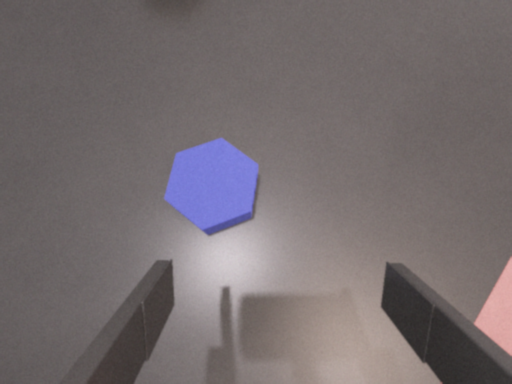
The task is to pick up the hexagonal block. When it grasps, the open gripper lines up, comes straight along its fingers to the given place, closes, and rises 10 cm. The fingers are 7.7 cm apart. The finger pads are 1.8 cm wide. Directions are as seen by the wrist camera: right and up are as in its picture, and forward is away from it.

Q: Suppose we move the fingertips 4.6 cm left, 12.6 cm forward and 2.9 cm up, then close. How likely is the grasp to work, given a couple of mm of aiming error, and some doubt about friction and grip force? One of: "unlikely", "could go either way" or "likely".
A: likely

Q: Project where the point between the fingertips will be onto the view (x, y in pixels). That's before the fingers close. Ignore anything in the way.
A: (211, 197)
